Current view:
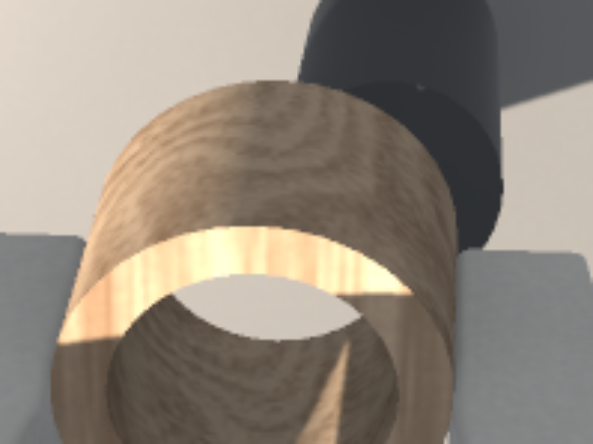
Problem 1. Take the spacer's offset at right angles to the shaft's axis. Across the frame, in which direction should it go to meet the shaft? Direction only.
right
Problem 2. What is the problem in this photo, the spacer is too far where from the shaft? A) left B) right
A
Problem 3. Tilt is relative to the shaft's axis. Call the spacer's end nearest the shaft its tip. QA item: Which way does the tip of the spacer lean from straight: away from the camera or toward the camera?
The tip leans 11° toward the camera.
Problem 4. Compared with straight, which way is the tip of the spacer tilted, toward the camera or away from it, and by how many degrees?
Toward the camera, 11°
